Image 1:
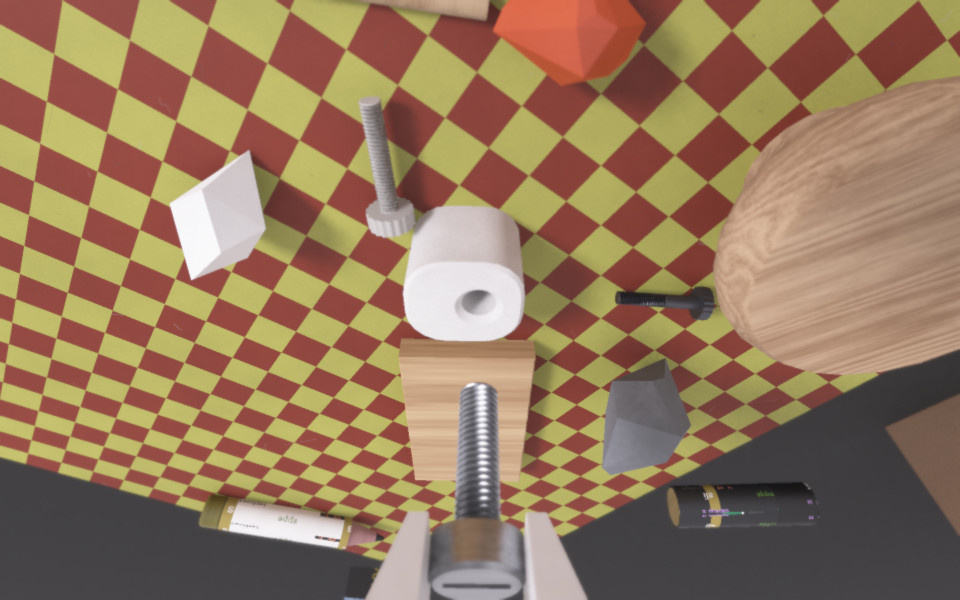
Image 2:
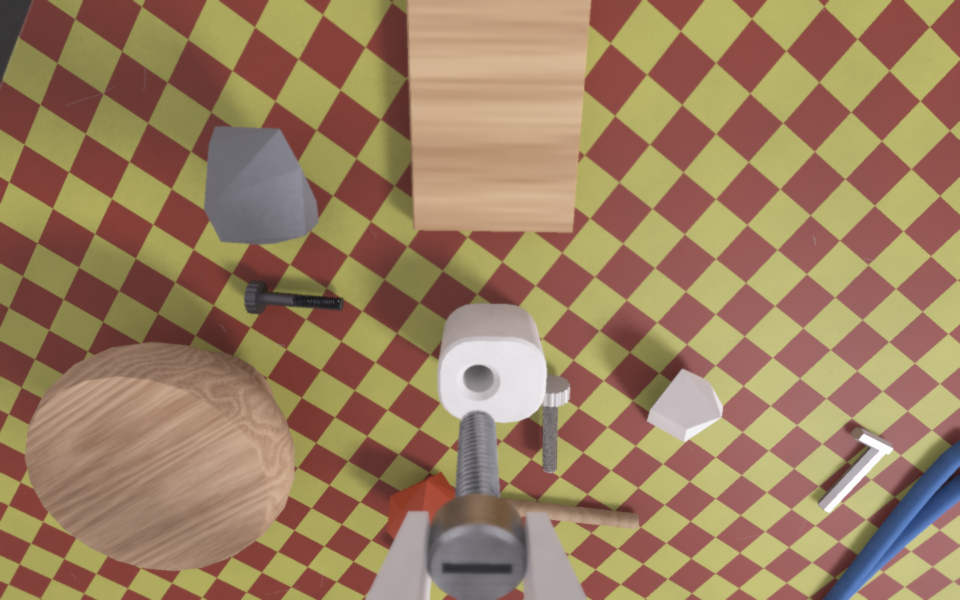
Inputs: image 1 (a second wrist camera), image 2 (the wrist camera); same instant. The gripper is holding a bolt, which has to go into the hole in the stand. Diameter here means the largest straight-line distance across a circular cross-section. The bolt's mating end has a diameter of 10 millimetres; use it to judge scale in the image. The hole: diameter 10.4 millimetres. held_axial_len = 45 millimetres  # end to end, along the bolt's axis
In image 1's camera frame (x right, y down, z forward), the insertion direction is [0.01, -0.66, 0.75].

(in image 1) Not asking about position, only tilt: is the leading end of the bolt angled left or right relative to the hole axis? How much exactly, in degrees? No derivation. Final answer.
0°
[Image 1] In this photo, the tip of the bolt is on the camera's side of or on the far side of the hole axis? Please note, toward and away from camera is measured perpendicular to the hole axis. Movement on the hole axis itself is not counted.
far side
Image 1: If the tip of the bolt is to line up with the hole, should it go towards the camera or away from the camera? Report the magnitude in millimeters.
towards, 3.2 mm
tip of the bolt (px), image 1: [478, 393]
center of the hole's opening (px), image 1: [478, 307]
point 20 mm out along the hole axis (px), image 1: [478, 359]
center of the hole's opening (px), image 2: [478, 381]
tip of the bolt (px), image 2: [477, 425]
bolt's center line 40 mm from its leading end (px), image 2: [477, 545]
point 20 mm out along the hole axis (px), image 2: [478, 416]
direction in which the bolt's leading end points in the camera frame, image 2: [0.00, -0.34, 0.94]
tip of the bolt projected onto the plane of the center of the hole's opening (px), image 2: [477, 372]
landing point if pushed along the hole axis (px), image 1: [479, 315]
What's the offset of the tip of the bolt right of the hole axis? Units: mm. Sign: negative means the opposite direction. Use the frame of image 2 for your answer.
-0.1
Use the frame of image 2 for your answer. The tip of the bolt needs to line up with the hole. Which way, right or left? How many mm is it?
right, 0.1 mm
